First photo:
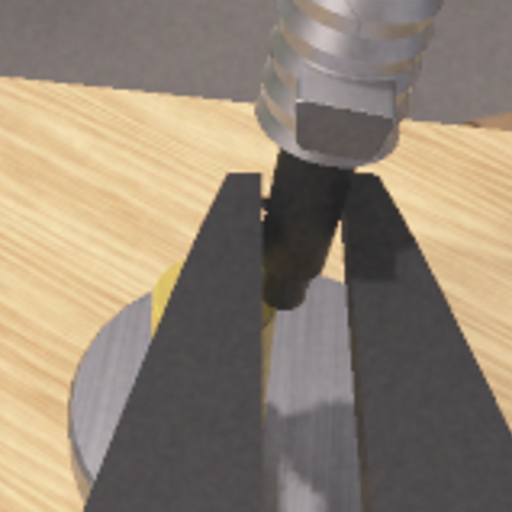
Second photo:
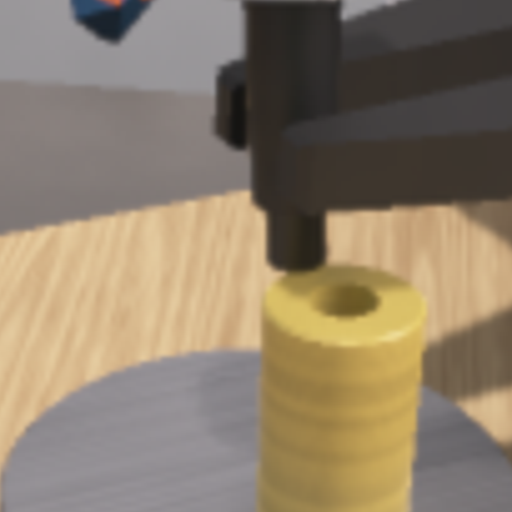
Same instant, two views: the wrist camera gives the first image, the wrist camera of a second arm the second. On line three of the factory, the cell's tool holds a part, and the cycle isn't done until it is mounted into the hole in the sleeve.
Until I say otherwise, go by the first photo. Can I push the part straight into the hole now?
Not yet. Swing the part's top 6° left, pivoting on its bottom. Shift the part 9 mm left and 1 mm towards the camera. Then guide it straight in.
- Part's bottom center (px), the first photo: (281, 293)
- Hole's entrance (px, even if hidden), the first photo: (215, 295)
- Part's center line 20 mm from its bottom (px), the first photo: (311, 180)
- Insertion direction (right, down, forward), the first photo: [-0.09, 0.75, 0.65]
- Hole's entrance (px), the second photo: (343, 300)
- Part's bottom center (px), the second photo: (296, 262)
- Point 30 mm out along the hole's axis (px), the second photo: (361, 11)
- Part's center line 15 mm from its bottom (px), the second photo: (294, 123)
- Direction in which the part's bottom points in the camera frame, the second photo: [0.06, 0.88, 0.47]
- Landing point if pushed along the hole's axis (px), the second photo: (296, 266)
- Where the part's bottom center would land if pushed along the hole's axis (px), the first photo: (281, 296)
